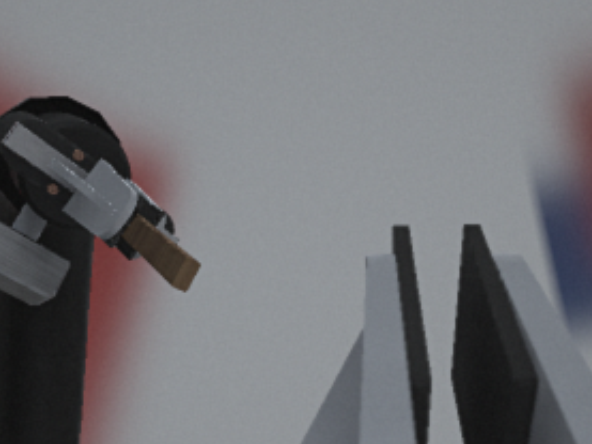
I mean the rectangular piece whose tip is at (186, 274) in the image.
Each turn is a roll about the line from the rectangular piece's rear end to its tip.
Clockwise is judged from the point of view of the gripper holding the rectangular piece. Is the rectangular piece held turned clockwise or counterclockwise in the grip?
Clockwise

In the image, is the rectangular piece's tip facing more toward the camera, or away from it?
Toward

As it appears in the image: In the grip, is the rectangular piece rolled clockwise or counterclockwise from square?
Counterclockwise
